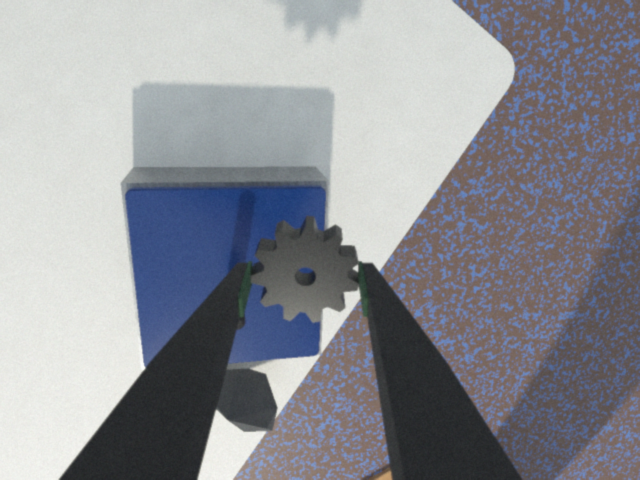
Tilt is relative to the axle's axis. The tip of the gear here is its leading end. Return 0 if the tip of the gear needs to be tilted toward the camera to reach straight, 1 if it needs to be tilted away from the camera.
1
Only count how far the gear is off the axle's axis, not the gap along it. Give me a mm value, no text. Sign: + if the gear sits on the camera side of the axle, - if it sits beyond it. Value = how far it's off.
25
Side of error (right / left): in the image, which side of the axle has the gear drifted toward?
Right
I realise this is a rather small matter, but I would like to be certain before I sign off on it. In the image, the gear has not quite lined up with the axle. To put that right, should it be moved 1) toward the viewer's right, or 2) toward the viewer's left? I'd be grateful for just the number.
2
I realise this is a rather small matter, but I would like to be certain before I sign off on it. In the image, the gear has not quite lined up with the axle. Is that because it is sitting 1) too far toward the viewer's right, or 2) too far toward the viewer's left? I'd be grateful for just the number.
1
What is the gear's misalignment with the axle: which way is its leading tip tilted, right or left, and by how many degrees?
Right, 12 degrees
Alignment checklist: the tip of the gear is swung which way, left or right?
right
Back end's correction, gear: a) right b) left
a
